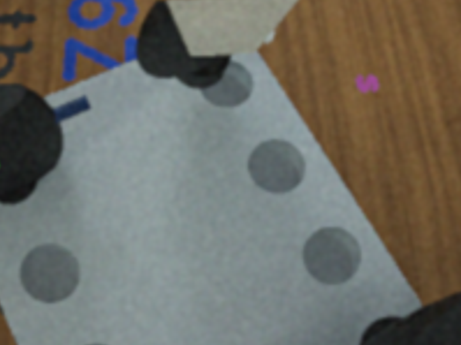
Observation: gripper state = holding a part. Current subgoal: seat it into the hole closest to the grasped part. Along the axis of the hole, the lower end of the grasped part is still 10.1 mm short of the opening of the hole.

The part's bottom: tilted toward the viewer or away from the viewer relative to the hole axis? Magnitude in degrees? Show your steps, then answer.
If it were straight, the part would be seen about 30° from end-on
It's seen about 20° from end-on
Its top leans 30 - 20 = 10° toward the viewer, so its bottom points away from the viewer
Final answer: away, 10 degrees
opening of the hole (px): (226, 83)
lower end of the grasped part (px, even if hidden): (198, 63)
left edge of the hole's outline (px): (198, 80)
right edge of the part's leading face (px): (224, 66)
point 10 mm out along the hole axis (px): (228, 66)
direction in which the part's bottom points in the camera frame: [-0.10, 0.38, 0.92]
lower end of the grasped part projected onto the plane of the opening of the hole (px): (197, 79)
